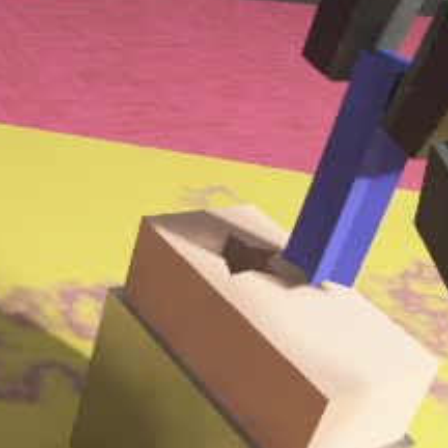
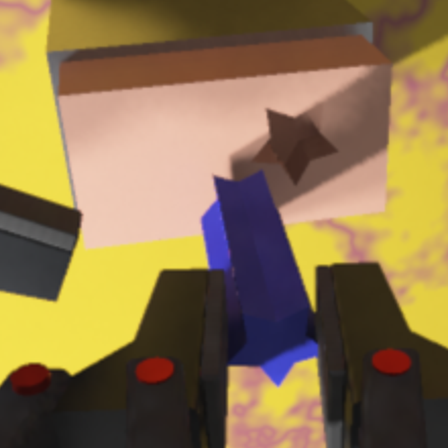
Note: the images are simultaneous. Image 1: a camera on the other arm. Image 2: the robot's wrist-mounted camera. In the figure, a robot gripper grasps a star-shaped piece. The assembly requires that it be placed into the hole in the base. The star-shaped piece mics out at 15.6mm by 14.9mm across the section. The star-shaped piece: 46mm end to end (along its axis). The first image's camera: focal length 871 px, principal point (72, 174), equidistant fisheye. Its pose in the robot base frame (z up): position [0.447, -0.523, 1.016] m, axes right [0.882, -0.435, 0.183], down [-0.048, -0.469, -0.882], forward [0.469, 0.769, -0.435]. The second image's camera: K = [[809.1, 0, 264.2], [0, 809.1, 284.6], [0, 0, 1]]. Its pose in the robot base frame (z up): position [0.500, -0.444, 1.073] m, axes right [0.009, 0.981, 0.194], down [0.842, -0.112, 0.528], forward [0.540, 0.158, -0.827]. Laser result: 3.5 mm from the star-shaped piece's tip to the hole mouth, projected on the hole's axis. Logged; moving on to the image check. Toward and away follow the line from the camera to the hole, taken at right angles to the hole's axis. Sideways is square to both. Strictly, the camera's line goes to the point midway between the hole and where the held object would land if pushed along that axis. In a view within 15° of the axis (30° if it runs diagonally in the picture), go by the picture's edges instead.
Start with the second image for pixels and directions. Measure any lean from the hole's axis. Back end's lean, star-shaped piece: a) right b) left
b

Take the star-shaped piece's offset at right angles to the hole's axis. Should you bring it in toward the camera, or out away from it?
In toward the camera

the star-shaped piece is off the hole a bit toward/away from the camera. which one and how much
away, 4.6 mm
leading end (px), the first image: (318, 267)
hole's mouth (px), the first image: (243, 256)
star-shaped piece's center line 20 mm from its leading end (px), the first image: (354, 183)
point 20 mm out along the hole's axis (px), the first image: (270, 171)
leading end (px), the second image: (239, 202)
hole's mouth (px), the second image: (295, 142)
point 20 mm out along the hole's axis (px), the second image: (321, 186)
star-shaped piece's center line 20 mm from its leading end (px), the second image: (253, 256)
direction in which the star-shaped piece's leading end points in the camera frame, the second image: [-0.15, -0.55, 0.82]
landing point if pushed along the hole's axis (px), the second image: (236, 194)
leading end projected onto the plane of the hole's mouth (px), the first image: (313, 282)
